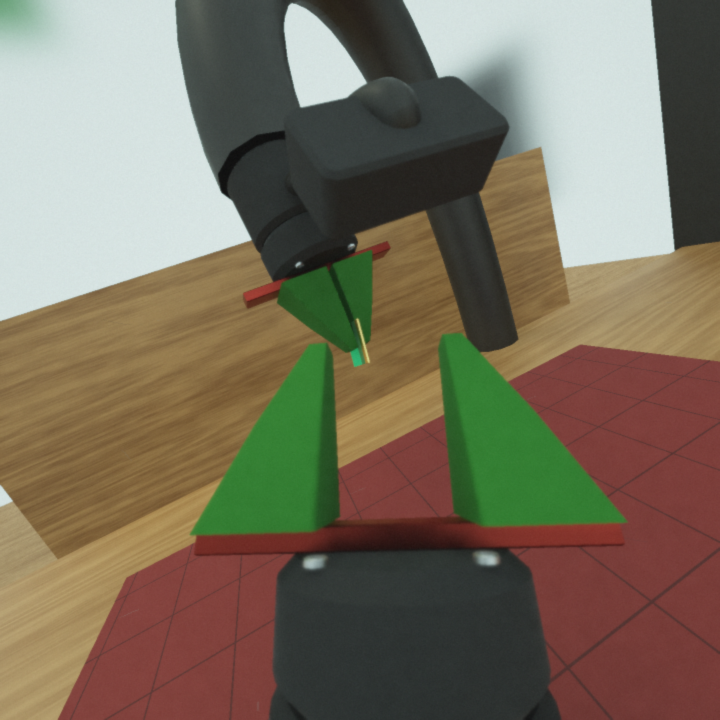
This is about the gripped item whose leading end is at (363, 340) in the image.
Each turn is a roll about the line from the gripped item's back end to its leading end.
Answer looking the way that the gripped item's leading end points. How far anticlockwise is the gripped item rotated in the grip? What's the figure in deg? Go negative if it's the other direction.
11
